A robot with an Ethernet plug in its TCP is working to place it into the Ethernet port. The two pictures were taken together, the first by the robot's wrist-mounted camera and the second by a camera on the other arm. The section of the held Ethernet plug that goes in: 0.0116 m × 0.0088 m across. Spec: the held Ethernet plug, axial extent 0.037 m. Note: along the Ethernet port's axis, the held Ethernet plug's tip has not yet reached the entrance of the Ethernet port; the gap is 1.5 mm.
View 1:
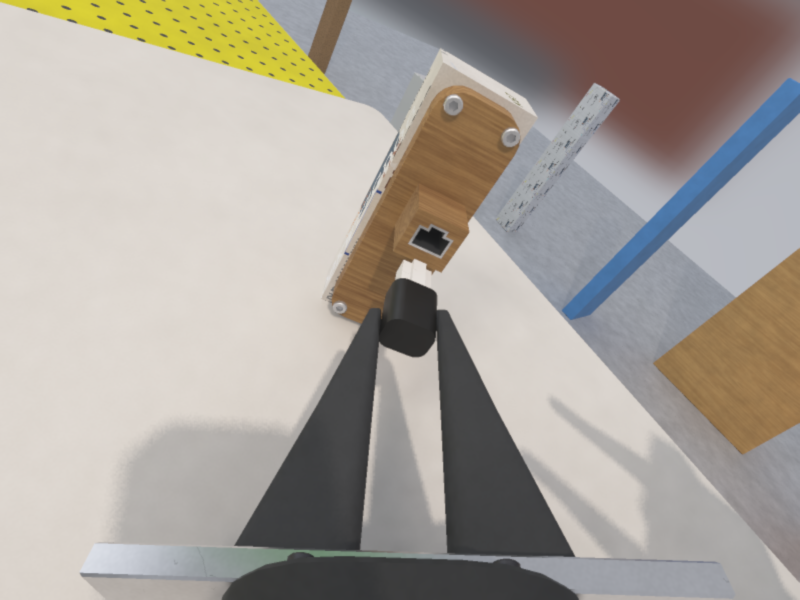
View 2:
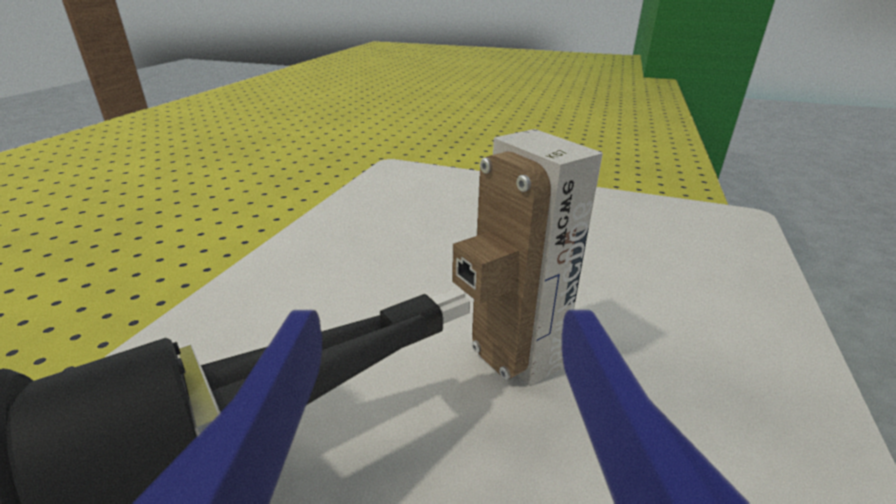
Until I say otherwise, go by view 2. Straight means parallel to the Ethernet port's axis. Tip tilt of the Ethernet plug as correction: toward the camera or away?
As correction, the tip should be tilted 3° away from the camera.
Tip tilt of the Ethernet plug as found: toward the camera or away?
As found, the tip is tilted 3° toward the camera.
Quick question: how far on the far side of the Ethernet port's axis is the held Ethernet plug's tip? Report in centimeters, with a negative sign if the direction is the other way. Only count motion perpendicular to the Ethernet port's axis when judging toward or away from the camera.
0.86
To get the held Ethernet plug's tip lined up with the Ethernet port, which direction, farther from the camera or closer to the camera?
Closer
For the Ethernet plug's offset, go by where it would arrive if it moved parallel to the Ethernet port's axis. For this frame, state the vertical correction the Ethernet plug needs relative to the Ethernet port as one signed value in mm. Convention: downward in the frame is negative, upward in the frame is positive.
+10.5 mm
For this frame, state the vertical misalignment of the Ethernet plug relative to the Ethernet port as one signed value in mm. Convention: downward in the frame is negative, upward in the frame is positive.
-10.5 mm
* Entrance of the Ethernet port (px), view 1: (430, 242)
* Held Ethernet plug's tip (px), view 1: (413, 271)
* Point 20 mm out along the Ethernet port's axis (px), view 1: (432, 274)
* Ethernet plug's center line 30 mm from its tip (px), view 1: (408, 325)
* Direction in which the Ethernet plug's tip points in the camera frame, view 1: [0.09, -0.63, 0.77]
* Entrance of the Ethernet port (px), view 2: (466, 273)
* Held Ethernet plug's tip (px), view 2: (462, 300)
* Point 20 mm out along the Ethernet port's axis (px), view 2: (427, 288)
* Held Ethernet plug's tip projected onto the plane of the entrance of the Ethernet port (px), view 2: (465, 299)
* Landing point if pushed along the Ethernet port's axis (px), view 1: (413, 269)
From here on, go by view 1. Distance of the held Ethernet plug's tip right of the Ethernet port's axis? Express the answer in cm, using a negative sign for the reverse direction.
-0.64
